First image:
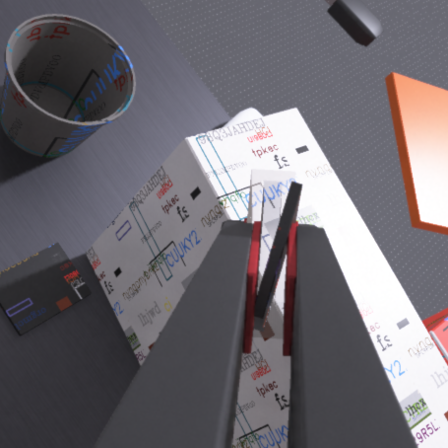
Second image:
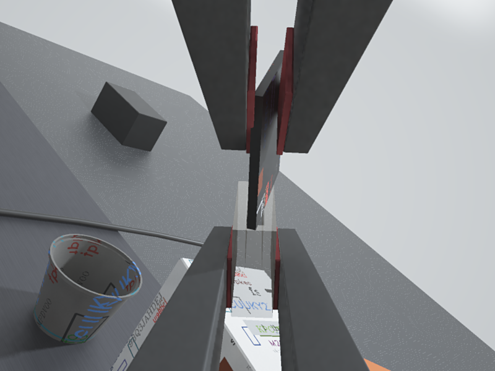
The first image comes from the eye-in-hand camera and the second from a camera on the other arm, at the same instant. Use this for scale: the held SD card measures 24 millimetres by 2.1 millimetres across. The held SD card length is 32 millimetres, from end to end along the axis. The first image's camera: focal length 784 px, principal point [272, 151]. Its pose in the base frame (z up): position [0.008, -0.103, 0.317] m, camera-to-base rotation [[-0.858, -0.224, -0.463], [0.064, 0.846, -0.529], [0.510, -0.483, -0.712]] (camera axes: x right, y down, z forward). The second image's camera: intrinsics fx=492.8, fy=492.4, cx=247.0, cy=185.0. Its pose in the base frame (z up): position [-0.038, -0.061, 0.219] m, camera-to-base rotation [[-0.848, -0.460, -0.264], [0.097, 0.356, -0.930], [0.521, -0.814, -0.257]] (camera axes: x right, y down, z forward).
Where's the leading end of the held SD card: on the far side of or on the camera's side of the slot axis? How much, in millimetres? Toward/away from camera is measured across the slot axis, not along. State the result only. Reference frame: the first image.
Camera's side, 13 mm
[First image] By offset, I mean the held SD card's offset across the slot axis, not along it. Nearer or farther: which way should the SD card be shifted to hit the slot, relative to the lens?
Farther
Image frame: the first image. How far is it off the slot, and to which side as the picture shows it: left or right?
1 mm to the right
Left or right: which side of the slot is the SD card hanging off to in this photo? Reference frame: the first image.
right
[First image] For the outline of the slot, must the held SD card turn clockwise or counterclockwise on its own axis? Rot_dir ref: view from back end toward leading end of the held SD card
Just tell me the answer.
Counterclockwise
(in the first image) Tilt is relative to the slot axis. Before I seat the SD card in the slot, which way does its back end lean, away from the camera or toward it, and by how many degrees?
Toward the camera, by 14.8 degrees.
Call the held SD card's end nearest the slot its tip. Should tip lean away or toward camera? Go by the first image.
toward
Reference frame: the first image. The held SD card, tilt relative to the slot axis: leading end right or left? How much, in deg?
Left, 0.3 deg
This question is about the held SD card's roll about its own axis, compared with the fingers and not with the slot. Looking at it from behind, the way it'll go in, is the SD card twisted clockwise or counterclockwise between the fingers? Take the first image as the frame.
clockwise
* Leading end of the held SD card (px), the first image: [275, 274]
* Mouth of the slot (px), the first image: [269, 232]
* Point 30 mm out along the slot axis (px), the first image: [269, 164]
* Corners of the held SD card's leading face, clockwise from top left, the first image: [286, 218], [296, 221], [263, 332], [253, 328]
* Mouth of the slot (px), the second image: [255, 203]
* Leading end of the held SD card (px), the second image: [264, 198]
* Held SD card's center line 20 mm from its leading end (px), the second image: [268, 123]
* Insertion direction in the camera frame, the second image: [-0.02, 0.93, 0.36]
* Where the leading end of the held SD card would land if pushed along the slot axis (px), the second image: [263, 224]
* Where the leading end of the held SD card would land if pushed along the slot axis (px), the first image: [274, 286]
